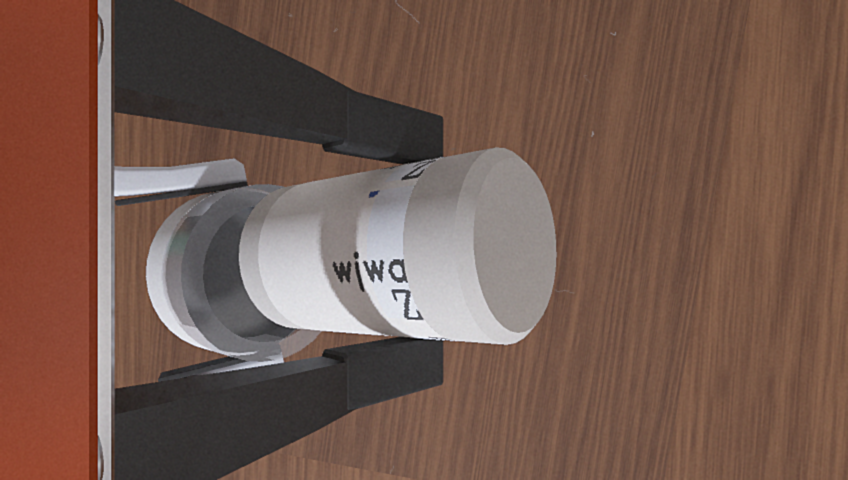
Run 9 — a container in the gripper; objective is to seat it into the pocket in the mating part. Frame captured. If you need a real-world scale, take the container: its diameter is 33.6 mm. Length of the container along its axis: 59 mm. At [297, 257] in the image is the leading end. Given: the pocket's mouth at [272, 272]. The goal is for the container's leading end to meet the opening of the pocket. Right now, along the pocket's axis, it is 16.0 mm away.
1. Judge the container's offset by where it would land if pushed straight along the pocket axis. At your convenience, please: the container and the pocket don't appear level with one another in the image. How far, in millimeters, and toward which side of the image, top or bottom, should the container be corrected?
Toward the bottom, 4.1 mm
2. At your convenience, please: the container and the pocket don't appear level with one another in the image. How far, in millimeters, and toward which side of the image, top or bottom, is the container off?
Toward the top, 4.1 mm
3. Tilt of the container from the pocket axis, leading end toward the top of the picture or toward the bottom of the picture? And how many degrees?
Down, 3°
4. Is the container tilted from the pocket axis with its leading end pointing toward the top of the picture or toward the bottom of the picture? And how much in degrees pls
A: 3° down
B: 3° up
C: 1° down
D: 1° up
A
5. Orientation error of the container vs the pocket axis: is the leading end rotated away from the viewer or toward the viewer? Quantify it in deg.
Toward, 6°
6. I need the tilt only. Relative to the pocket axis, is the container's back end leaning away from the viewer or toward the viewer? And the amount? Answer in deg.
Away, 6°
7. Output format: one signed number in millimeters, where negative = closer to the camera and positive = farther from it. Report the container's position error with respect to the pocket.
-2.7
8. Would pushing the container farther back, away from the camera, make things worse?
No
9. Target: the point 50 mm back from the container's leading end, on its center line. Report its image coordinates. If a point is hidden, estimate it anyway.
[473, 247]
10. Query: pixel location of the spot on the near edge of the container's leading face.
[242, 253]
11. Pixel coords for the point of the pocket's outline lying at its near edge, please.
[203, 271]
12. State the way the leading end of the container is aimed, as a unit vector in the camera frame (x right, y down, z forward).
[-0.79, 0.04, 0.61]
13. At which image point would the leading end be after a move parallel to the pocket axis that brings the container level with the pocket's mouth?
[263, 256]
